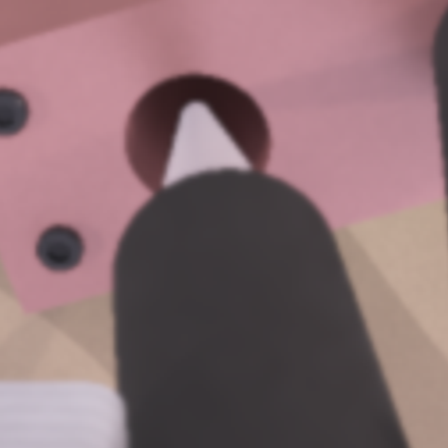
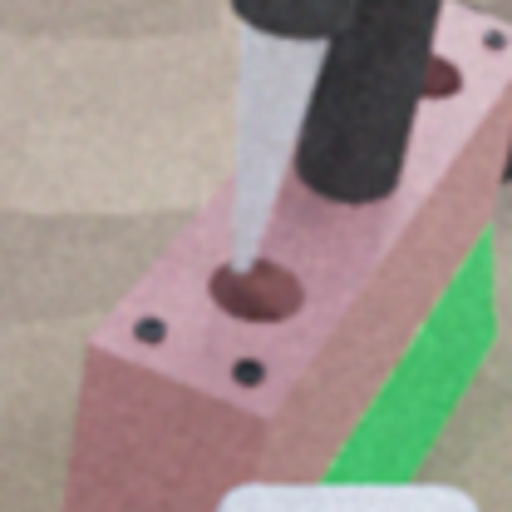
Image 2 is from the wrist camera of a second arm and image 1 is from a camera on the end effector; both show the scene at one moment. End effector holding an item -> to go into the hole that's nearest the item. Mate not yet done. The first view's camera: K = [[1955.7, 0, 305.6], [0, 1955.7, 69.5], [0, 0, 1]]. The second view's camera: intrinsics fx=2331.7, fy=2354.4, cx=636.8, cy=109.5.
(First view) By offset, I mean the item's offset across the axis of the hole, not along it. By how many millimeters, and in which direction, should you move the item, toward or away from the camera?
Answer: 3.1 mm away from the camera

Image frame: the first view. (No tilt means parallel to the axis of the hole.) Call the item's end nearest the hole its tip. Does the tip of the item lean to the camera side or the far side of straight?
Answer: It leans to the far side, by 8°.

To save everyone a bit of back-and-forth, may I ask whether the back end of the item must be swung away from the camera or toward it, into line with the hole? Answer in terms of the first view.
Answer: Away

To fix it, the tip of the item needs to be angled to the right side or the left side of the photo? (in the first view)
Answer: It needs to be angled to the right side.
